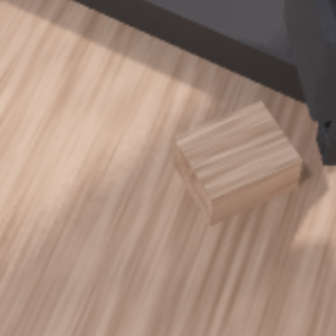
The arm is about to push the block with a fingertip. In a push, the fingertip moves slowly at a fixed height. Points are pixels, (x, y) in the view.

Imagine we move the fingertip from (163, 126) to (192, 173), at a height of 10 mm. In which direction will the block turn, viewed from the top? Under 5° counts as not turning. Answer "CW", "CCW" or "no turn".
CCW

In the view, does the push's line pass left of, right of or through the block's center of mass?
Left of it

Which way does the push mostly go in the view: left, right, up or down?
down
